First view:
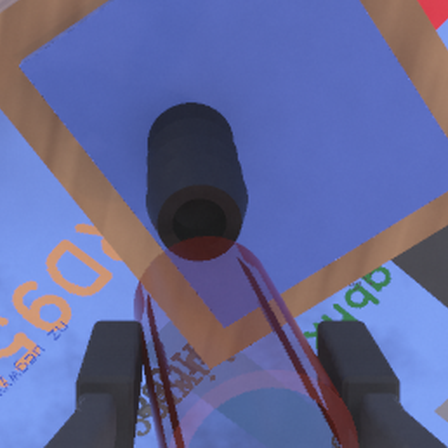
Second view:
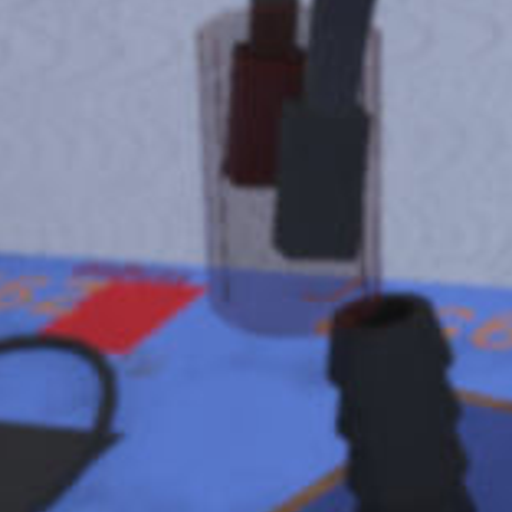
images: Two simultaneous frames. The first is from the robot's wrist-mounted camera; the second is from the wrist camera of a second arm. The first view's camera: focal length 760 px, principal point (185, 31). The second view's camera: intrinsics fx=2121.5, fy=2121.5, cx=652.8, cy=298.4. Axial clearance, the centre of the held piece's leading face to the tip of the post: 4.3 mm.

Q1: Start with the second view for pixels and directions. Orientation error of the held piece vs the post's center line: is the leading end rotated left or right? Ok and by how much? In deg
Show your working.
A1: Leading end at (295, 297)
30 mm back along its center line: (289, 41)
If it were straight, that would be at (249, 34)
The difference has a component of 39.2 px right
At about 9.83 px/mm, that's 39.2 / 9.83 = 4.0 mm
Its rear end leans asin(4.0 / 30) = 8° that way, so its leading end points left
Answer: 8° left

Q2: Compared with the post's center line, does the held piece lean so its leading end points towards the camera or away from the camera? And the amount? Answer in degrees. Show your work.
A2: If it were straight, the held piece would be seen about 67° from end-on
It's seen about 61° from end-on
Its rear end leans 67 - 61 = 6° towards the camera, so its leading end points away from the camera
Answer: 6° away
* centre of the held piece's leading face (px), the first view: (203, 302)
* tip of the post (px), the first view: (199, 223)
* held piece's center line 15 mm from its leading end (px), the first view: (227, 367)
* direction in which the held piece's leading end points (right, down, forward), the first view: [-0.16, -0.14, 0.98]
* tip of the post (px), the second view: (381, 312)
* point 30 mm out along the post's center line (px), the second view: (341, 56)
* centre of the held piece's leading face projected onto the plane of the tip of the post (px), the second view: (302, 333)
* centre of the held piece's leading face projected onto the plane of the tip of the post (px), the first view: (201, 283)
